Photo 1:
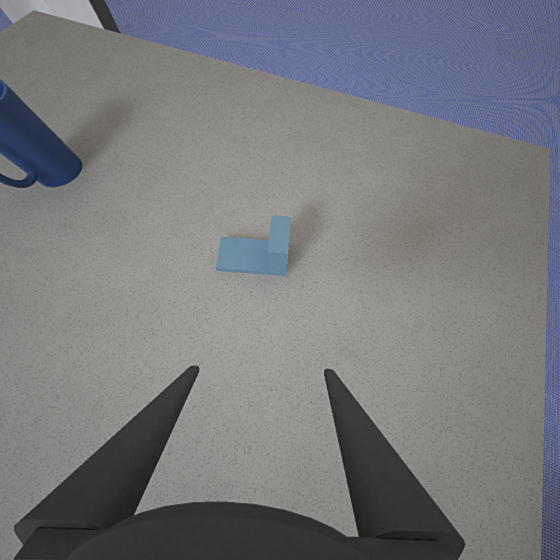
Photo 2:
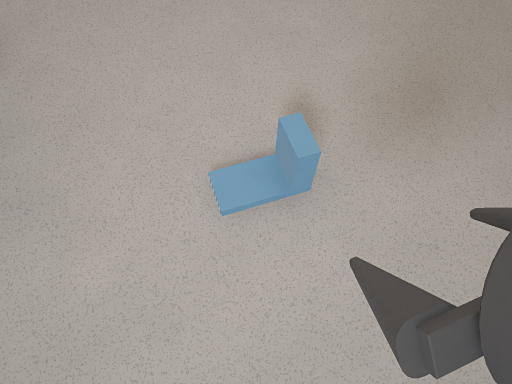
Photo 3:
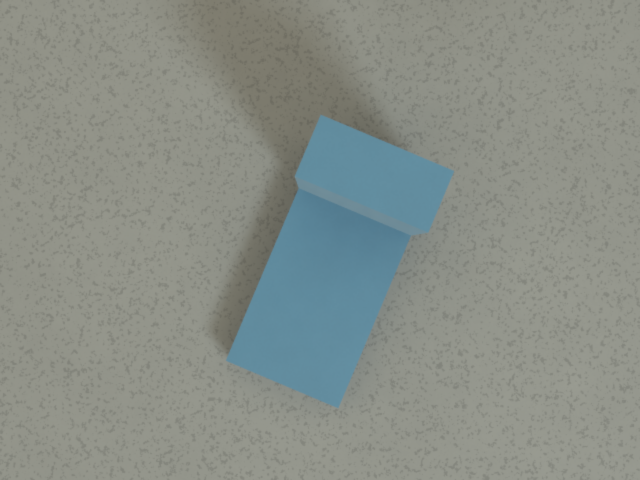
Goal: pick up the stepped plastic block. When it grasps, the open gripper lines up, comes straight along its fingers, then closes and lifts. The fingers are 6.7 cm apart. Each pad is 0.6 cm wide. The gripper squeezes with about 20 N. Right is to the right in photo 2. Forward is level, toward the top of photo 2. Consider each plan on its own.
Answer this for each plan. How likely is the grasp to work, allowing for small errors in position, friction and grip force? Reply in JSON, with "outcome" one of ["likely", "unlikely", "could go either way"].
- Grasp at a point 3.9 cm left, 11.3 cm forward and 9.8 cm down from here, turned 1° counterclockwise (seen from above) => {"outcome": "likely"}
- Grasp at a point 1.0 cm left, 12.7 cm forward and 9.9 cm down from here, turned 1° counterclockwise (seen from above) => {"outcome": "unlikely"}
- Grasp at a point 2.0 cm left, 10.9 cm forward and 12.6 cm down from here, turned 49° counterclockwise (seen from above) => {"outcome": "unlikely"}
